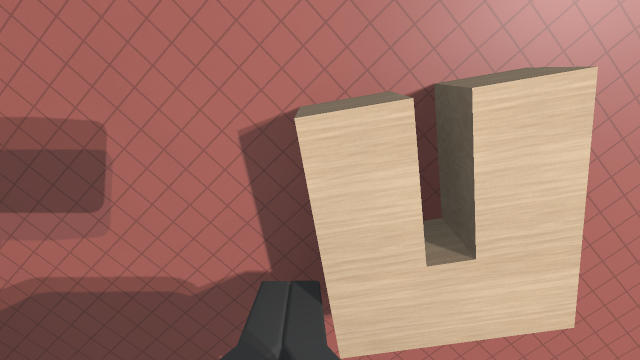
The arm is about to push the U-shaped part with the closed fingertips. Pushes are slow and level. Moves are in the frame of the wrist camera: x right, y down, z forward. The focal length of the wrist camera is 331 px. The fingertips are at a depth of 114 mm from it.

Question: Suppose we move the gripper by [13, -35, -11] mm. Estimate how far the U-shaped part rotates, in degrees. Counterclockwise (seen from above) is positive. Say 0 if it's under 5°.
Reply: -14

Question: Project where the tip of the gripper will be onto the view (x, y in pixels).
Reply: [328, 199]

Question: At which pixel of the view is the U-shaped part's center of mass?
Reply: [433, 219]

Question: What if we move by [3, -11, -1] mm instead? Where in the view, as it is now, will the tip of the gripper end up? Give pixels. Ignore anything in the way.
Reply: [299, 265]
